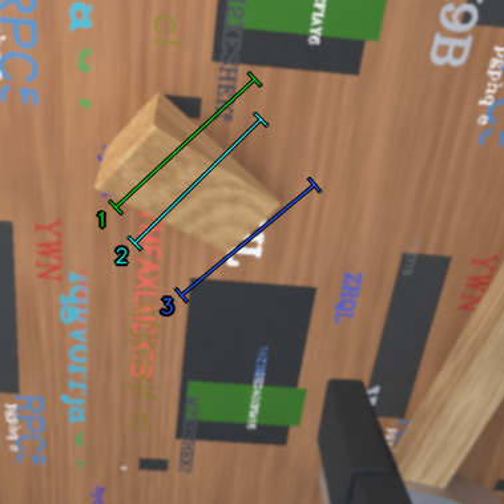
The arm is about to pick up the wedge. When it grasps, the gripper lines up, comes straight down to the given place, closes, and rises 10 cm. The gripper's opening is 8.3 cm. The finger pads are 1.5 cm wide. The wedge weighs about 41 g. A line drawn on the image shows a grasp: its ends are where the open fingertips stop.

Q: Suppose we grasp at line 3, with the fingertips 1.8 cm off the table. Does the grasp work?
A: No
